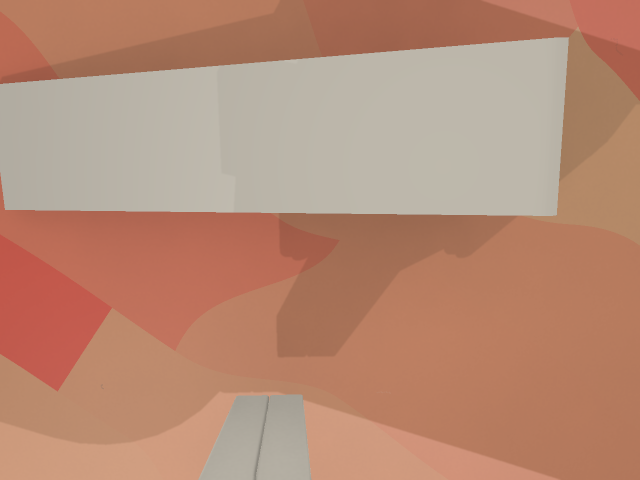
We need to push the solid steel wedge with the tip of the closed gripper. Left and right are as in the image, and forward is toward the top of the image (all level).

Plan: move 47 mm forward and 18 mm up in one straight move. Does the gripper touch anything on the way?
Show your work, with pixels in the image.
Path of the gripper's tip: (269, 418) to (255, 223)
Height above the table: 17 mm to 35 mm
Nothing is in the way.
Answer: No.

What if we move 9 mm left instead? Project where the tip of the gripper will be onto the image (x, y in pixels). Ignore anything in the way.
(229, 419)
